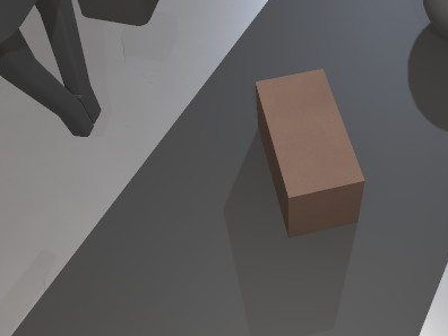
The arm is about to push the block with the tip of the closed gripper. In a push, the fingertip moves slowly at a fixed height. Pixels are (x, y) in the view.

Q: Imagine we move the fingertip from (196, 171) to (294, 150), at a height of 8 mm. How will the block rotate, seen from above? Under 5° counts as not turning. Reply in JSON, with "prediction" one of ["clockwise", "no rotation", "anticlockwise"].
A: {"prediction": "clockwise"}
